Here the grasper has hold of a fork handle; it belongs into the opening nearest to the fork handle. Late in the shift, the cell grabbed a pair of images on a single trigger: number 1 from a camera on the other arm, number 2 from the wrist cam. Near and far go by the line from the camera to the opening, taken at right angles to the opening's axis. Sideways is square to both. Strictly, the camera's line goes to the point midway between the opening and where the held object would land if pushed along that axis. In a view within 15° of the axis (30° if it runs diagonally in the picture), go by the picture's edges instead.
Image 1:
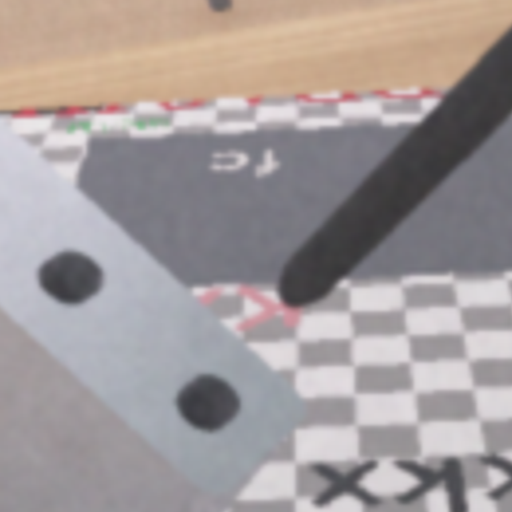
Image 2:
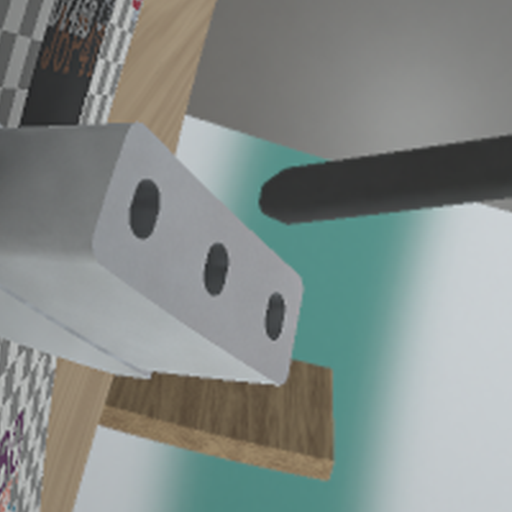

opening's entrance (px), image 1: (208, 402)
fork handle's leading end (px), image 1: (293, 292)
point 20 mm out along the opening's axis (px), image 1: (280, 305)
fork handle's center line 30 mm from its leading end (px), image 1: (447, 136)
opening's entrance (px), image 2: (145, 208)
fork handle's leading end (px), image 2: (266, 198)
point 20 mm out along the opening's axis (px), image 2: (243, 210)
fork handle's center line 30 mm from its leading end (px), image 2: (443, 175)
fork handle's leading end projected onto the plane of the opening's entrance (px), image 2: (145, 198)
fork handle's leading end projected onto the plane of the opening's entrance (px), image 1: (205, 412)

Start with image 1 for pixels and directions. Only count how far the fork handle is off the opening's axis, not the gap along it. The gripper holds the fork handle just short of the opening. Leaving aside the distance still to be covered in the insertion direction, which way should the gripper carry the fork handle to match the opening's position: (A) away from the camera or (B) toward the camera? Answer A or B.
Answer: A

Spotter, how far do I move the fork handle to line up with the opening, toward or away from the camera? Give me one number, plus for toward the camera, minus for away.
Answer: -1.7 mm

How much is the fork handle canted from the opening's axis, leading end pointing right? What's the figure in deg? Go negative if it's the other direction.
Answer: -6

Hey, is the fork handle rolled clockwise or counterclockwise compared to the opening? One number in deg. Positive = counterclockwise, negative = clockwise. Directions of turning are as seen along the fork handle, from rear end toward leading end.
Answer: 0

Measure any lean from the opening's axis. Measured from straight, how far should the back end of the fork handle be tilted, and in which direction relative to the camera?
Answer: 4°, away from the camera

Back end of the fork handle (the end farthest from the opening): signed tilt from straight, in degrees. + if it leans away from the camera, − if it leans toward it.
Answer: -4°

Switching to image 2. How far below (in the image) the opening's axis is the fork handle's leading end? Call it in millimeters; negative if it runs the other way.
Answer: -1.7

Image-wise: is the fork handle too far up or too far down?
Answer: Too far up
